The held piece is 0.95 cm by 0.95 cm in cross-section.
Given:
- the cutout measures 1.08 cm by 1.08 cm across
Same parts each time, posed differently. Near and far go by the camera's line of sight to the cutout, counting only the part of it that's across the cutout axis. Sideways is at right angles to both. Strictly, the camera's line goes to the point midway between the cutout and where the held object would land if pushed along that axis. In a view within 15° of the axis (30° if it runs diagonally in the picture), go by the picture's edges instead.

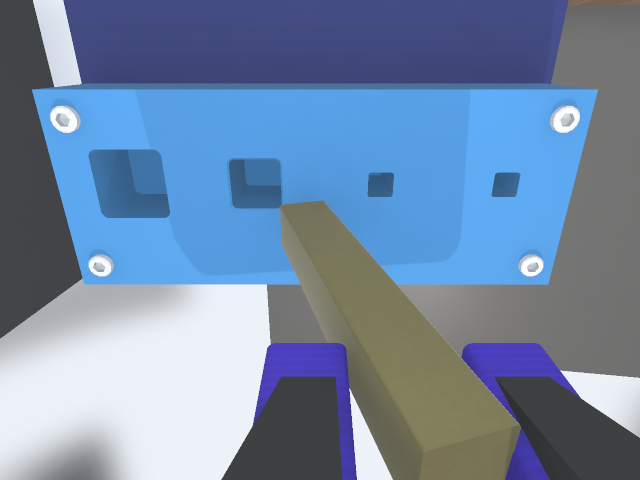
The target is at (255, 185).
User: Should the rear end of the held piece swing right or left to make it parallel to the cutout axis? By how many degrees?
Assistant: Left, 16.2°
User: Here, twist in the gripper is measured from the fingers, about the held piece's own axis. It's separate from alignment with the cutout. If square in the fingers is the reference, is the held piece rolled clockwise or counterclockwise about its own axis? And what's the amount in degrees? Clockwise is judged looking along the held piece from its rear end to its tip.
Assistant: Clockwise, 0.2°
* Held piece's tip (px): (302, 223)
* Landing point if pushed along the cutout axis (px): (303, 216)
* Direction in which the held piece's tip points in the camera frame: [-0.29, -0.41, 0.87]

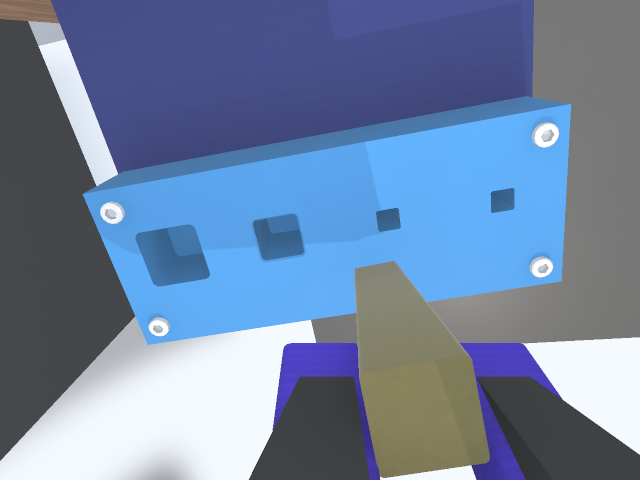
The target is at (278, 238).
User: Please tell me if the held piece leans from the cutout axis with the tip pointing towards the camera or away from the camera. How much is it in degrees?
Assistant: Away, 18.9°
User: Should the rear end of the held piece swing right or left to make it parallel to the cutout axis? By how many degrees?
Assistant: Right, 3.5°
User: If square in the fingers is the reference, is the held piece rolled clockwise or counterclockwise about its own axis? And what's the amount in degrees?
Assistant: Counterclockwise, 11.6°
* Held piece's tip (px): (378, 284)
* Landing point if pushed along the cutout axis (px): (373, 264)
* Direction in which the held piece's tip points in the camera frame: [0.07, -0.08, 0.99]

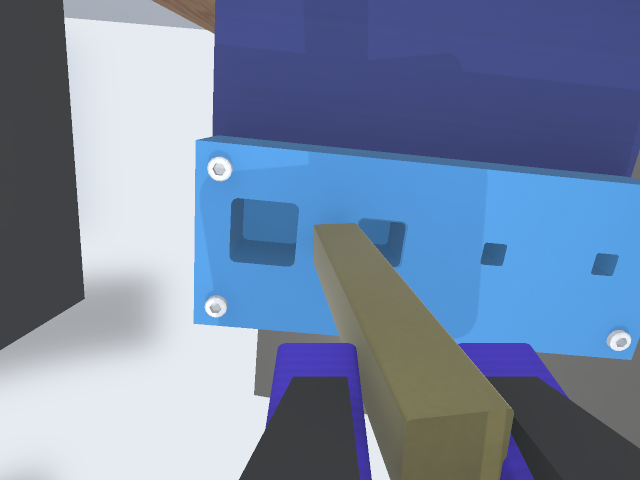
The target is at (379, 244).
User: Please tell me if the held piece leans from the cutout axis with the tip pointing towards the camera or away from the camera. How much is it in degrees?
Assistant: Towards, 3.2°
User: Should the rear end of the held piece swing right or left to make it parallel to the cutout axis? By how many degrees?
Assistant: Left, 7.0°
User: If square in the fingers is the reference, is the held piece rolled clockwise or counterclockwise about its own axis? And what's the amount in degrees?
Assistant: 0.0°
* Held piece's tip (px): (335, 244)
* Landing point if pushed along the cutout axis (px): (334, 239)
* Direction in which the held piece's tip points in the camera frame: [-0.15, -0.30, 0.94]

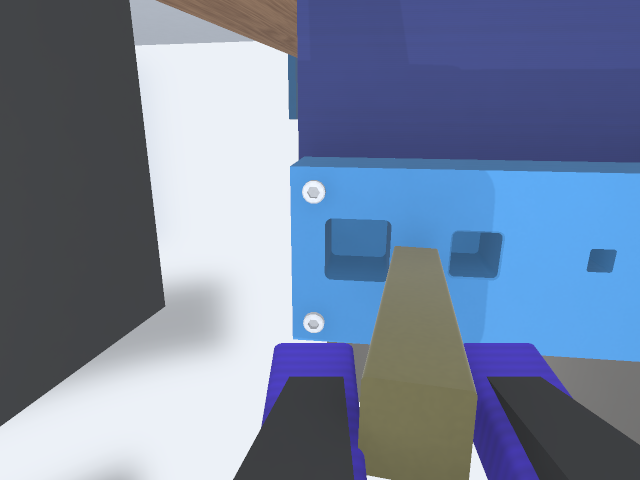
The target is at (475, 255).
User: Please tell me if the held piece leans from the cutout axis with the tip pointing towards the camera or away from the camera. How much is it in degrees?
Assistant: Away, 9.0°
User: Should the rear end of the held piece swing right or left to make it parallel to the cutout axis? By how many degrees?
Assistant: Right, 2.1°
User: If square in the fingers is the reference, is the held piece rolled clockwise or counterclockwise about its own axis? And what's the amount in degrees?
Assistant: Clockwise, 1.5°
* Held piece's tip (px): (414, 268)
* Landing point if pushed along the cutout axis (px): (412, 262)
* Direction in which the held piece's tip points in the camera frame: [0.22, -0.17, 0.96]
